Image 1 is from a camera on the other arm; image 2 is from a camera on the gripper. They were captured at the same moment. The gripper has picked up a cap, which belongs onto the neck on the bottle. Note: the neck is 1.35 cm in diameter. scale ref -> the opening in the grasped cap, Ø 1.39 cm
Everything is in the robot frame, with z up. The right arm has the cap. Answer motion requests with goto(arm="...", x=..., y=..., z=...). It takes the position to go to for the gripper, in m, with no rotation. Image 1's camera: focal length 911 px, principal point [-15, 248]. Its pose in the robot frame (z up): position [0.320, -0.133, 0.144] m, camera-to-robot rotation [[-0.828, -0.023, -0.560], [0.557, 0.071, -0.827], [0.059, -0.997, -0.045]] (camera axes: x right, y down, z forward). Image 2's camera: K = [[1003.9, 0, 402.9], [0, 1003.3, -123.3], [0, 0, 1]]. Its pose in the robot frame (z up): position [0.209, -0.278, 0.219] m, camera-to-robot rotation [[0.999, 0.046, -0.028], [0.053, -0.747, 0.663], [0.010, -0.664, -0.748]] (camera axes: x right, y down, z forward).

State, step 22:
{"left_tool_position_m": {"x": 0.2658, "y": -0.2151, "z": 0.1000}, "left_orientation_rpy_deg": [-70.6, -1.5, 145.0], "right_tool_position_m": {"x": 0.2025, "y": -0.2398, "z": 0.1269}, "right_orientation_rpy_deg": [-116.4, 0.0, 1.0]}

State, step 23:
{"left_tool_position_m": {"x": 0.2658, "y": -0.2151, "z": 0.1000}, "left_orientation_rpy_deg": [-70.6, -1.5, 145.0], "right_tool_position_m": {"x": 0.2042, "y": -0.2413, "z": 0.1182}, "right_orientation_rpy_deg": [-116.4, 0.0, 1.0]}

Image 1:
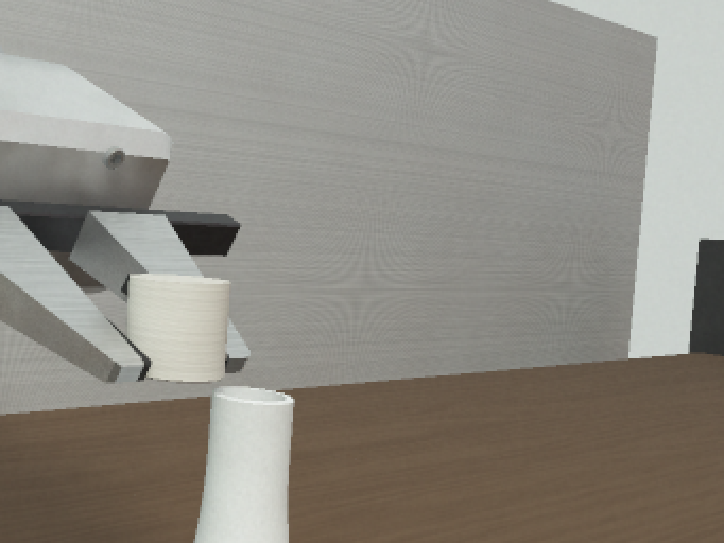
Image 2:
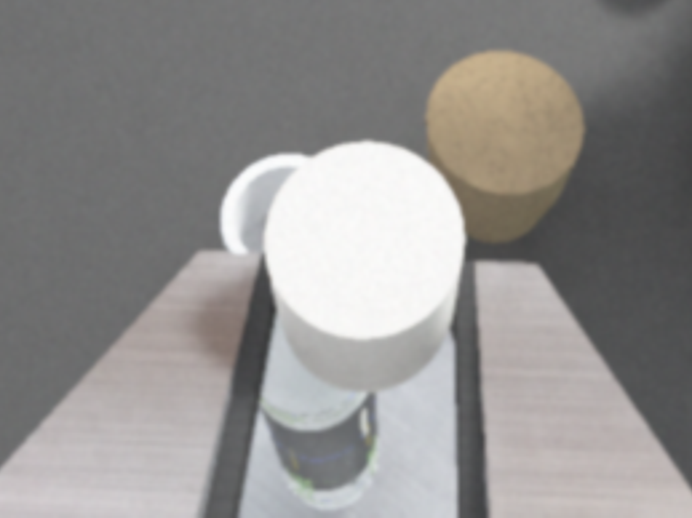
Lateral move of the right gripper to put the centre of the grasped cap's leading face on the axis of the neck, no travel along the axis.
goto(arm="right", x=0.1946, y=-0.2319, z=0.1182)
